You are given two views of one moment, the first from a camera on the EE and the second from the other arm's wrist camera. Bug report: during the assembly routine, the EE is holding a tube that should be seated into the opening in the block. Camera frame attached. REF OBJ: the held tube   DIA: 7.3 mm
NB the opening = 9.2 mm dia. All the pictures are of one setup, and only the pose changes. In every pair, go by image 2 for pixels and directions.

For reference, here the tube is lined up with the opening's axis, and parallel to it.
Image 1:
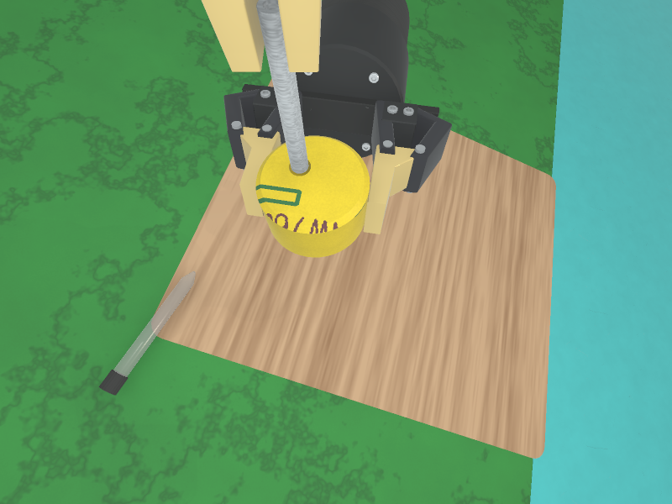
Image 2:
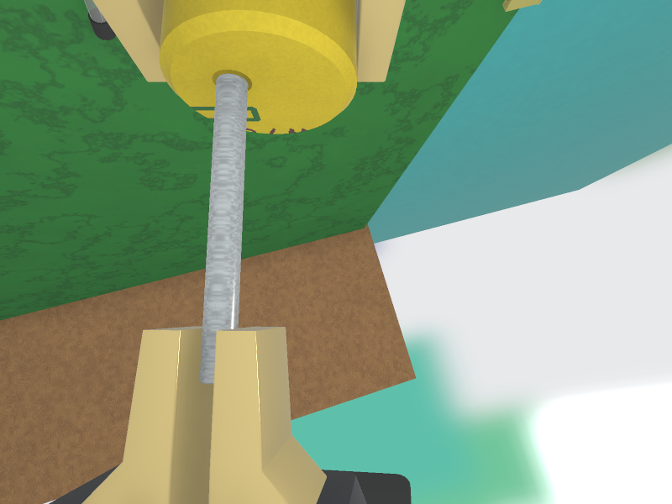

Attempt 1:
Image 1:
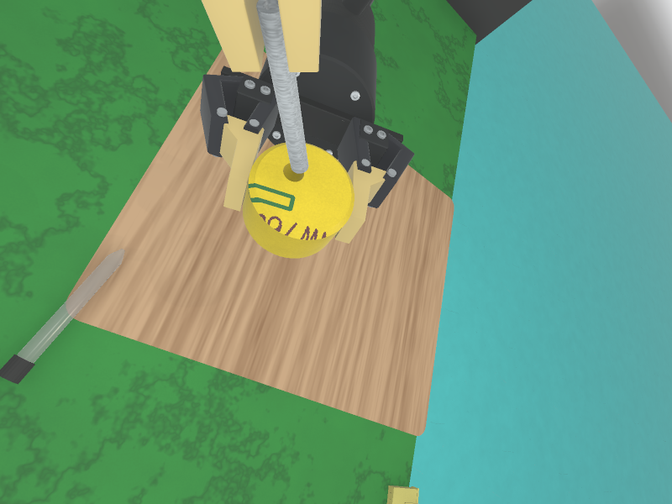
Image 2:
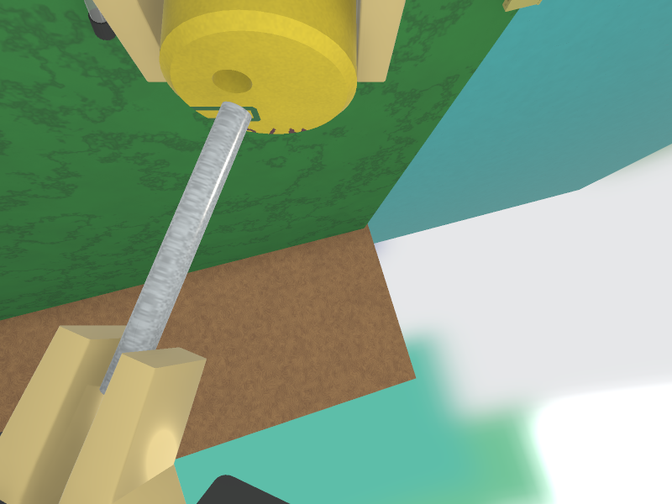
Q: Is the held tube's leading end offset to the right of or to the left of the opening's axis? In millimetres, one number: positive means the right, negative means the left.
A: 1.3

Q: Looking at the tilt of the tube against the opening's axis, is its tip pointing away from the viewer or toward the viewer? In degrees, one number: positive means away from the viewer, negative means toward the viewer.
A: -7

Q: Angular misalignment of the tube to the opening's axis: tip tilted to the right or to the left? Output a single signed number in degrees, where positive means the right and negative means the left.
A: 19

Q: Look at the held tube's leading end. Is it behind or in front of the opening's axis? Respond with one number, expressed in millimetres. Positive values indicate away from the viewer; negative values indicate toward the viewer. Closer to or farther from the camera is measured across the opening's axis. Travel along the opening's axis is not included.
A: 0.4

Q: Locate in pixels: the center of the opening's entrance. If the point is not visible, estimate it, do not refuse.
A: [232, 81]

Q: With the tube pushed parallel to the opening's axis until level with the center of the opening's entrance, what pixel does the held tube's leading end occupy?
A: [238, 83]
